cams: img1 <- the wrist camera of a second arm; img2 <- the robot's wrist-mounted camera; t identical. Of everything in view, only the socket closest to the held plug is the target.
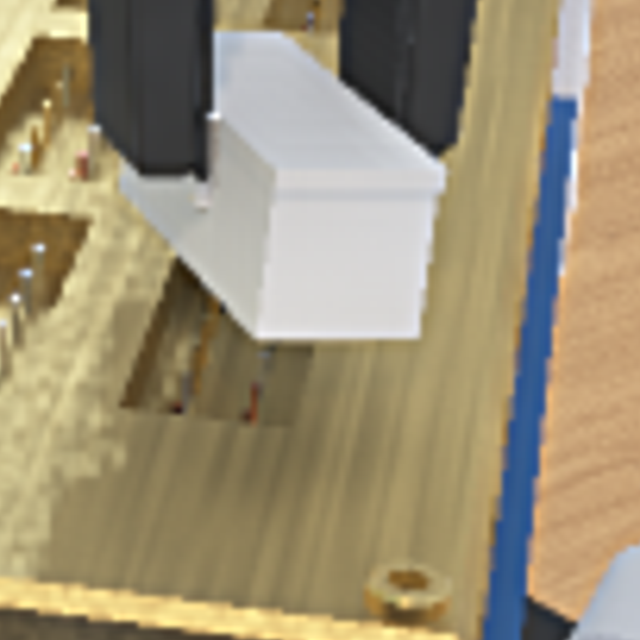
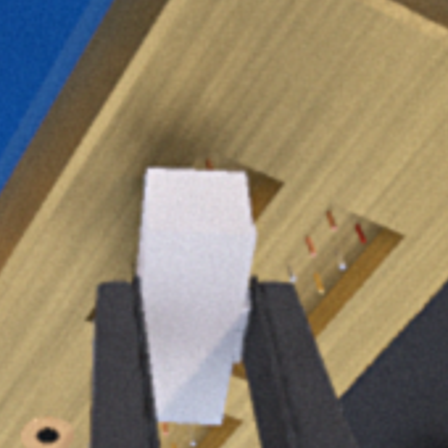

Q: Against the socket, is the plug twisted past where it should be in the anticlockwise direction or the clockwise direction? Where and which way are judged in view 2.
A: anticlockwise
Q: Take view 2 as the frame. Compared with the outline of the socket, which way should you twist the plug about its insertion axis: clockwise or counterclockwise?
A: Twist it clockwise.
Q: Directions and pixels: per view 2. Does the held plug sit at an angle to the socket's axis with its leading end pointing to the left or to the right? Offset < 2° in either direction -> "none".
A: right
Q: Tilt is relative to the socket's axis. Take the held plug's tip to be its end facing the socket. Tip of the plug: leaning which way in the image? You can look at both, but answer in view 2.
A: Right
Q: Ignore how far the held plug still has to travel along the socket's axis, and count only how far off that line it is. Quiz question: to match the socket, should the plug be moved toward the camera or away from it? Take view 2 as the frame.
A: Away from it
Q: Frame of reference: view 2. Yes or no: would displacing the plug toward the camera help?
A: No
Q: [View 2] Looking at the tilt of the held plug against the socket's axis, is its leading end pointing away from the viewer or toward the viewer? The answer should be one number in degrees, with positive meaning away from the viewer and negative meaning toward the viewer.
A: -3
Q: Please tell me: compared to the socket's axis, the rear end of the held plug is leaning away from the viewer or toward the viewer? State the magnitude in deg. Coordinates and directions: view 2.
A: 3° away
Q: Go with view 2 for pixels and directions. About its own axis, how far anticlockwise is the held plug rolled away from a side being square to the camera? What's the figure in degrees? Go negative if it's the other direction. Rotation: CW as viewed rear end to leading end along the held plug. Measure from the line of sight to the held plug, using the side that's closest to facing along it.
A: -8
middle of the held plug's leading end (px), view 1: (260, 262)
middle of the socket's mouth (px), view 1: (236, 321)
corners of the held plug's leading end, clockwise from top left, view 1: (119, 192), (264, 191), (418, 340), (255, 343)
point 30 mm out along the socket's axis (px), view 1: (256, 9)
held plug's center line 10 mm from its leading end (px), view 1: (272, 155)
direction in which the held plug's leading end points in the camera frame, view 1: [-0.08, 0.95, 0.32]
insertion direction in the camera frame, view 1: [-0.03, 0.92, 0.40]
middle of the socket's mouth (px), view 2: (180, 254)
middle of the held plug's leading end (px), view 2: (183, 266)
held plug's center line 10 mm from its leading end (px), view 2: (185, 309)
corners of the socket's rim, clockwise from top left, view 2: (205, 147), (285, 182), (158, 348), (84, 320)
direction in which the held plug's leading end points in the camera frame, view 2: [0.07, -0.66, 0.74]
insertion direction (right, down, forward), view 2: [0.00, -0.61, 0.79]
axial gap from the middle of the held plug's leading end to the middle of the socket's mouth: 7.3 mm
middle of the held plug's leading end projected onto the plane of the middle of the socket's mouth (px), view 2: (177, 239)
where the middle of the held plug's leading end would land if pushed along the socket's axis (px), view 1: (255, 336)
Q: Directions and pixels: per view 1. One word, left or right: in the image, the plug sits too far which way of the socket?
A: right
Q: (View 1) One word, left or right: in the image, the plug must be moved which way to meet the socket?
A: left
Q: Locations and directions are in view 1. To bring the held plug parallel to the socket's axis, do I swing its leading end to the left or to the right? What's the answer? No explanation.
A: right
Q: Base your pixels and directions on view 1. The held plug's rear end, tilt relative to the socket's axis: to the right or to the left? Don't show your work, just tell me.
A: right
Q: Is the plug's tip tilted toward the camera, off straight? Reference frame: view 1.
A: Yes.
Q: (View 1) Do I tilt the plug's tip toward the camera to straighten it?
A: No.
